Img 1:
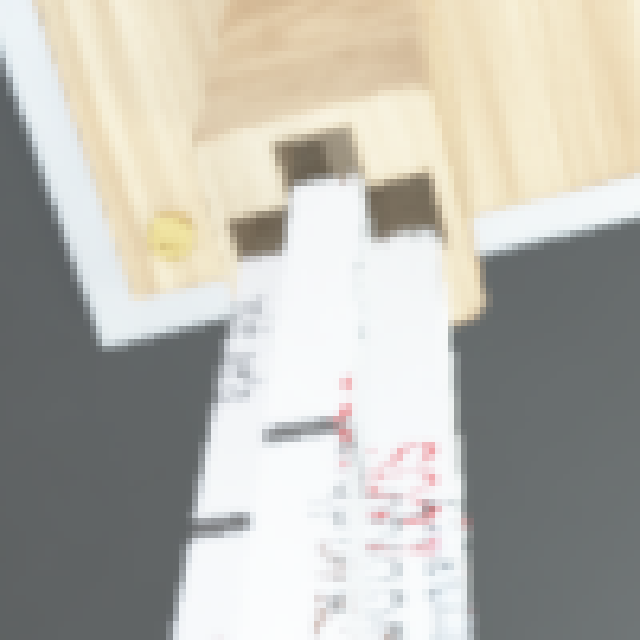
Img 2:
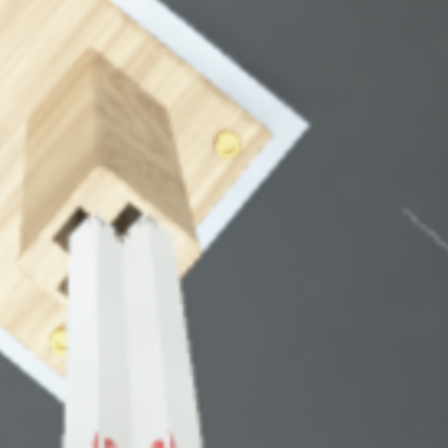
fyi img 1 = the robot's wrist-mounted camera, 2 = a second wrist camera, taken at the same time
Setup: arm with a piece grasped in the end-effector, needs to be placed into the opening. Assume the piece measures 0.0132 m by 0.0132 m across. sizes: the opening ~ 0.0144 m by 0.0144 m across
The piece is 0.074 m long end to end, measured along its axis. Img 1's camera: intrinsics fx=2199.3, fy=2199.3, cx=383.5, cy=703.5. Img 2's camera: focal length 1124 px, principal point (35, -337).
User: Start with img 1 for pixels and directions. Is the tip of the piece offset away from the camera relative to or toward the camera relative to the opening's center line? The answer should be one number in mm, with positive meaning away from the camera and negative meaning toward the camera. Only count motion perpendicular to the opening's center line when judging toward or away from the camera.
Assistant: 2
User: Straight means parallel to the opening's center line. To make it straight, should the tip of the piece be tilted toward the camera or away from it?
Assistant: The tip should be tilted 2° toward the camera.
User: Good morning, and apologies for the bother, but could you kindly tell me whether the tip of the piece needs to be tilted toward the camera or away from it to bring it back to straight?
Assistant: Toward
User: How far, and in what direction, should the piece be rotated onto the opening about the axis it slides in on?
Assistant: 5 degrees counterclockwise
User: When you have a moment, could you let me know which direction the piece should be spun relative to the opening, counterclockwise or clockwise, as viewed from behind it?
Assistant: Counterclockwise
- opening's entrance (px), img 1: (338, 233)
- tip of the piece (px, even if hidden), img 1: (343, 273)
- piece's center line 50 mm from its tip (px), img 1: (328, 602)
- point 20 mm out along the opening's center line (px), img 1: (332, 344)
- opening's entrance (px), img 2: (109, 259)
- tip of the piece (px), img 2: (121, 258)
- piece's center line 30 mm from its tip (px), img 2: (131, 438)
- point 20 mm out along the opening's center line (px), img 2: (118, 362)
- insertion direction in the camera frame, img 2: [0.02, -0.02, 1.00]
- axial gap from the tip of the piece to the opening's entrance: 2 mm
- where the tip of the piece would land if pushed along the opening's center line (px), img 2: (120, 247)
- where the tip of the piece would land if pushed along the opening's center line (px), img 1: (344, 260)
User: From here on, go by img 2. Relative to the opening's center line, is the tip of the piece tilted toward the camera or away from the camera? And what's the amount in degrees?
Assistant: toward, 1 degree
